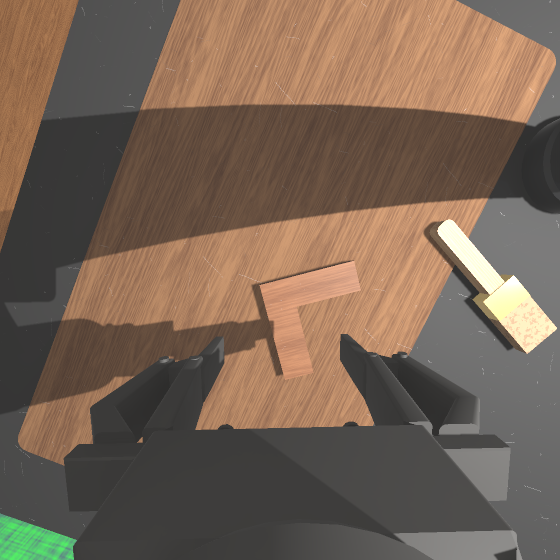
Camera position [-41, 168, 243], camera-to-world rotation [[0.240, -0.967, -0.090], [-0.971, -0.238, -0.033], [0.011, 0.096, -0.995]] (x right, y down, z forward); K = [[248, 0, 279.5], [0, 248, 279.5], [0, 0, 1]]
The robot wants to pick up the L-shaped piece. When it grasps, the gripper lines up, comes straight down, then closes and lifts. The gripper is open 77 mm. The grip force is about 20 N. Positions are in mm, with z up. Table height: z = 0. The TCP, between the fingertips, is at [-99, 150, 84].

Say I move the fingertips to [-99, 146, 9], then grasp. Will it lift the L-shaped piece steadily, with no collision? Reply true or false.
true

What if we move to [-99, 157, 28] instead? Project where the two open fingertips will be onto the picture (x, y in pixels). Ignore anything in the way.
[229, 324] and [316, 322]

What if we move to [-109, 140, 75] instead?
[238, 361] and [347, 358]

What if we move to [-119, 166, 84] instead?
[194, 372] and [310, 369]

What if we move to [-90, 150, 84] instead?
[227, 336] and [343, 334]

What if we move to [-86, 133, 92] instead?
[252, 340] and [374, 338]

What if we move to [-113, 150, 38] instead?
[232, 344] and [322, 342]

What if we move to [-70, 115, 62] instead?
[285, 312] and [388, 310]

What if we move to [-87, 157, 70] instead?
[223, 324] and [330, 322]
